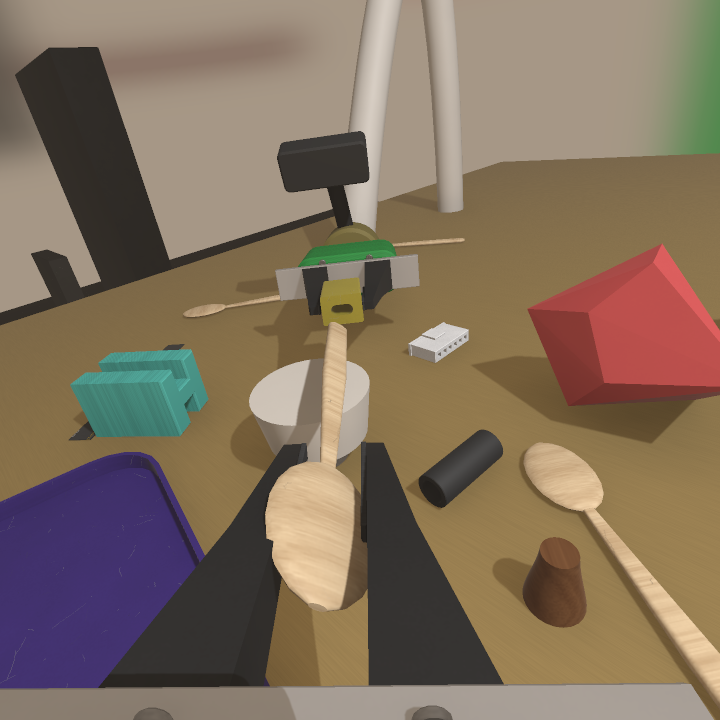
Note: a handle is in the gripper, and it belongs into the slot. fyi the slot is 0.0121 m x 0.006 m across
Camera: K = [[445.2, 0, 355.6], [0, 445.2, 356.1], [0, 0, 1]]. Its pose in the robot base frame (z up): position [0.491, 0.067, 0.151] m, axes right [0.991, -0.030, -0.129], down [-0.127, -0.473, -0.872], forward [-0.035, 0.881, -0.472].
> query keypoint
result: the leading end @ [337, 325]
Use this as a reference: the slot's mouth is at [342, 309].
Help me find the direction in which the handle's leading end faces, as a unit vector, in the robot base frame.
[0.01, 1.00, -0.08]
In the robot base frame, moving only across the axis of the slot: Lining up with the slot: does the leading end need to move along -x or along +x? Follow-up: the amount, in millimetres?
2.0 mm +x
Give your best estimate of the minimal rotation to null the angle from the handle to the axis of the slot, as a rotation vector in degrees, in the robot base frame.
[-1, 0, 0]
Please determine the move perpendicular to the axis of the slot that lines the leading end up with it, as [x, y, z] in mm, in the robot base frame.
[2.0, 0.1, 0.8]
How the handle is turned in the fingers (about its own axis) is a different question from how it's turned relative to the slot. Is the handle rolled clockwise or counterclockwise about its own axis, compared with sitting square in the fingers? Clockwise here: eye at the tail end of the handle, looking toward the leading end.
clockwise
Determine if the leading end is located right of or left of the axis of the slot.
left
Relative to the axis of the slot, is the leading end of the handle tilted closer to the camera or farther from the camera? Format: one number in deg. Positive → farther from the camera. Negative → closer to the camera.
-1
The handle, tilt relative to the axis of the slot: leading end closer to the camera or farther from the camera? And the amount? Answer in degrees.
1 deg closer
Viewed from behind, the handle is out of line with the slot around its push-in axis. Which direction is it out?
Clockwise
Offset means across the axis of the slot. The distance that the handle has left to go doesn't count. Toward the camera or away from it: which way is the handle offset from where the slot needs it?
Away
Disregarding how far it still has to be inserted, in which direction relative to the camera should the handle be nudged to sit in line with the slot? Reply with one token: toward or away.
toward
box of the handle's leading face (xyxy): [332, 322, 343, 329]
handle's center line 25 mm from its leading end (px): [336, 344]
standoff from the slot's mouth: 24.5 mm
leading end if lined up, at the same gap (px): [341, 323]
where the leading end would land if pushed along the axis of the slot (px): [338, 311]
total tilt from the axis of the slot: 1 deg
